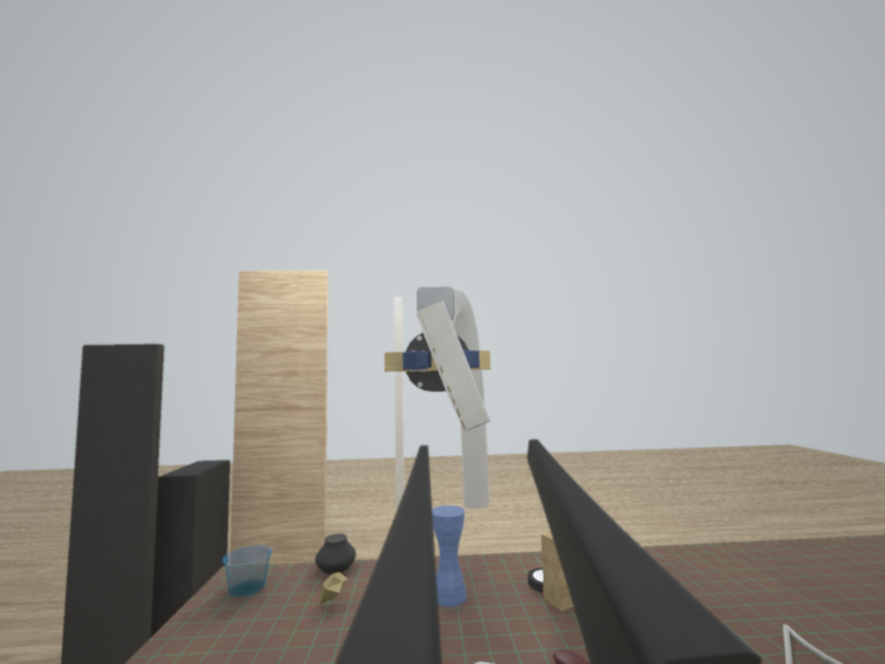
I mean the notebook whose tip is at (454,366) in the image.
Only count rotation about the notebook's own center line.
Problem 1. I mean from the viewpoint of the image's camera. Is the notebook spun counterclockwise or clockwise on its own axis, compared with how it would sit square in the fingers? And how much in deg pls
Counterclockwise, 21°

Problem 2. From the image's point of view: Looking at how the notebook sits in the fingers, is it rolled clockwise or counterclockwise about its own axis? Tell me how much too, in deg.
Counterclockwise, 21°

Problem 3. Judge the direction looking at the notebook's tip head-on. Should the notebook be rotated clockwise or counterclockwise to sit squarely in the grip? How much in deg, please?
Clockwise, 21°
